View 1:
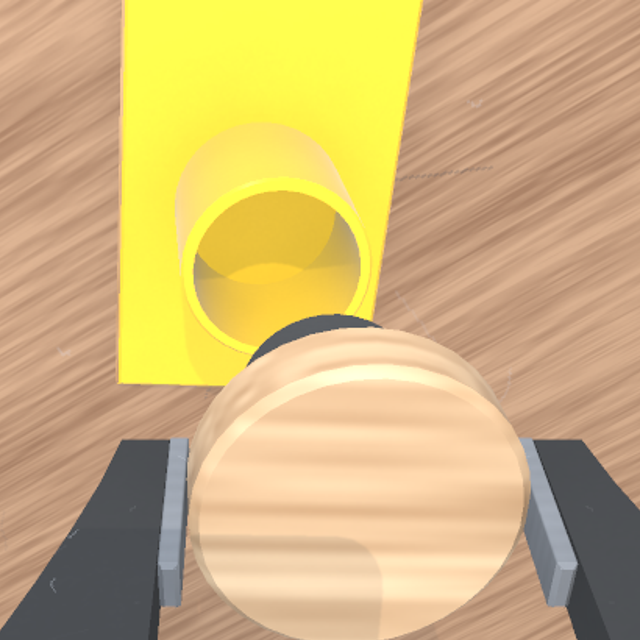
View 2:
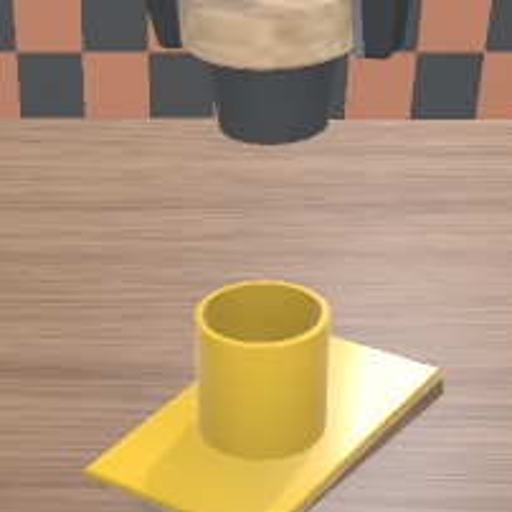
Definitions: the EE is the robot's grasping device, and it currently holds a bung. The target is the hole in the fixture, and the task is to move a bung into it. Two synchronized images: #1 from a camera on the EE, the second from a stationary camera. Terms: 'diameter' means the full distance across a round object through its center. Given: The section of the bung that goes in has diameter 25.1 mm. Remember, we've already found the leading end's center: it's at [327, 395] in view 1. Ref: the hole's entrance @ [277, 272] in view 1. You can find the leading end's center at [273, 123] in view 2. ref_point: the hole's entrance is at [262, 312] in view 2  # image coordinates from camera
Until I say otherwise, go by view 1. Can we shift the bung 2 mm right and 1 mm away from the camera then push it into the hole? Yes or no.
No. That move goes the wrong way. Shift the bung 2 mm left and 1 mm away from the camera. Then slide it straight in.
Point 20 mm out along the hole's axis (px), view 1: [293, 330]
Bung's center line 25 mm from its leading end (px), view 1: [360, 516]
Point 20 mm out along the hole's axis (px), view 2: [262, 225]
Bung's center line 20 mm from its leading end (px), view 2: [273, 17]
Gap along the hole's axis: 41 mm
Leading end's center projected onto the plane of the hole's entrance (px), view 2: [271, 310]
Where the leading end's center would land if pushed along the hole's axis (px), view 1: [286, 261]
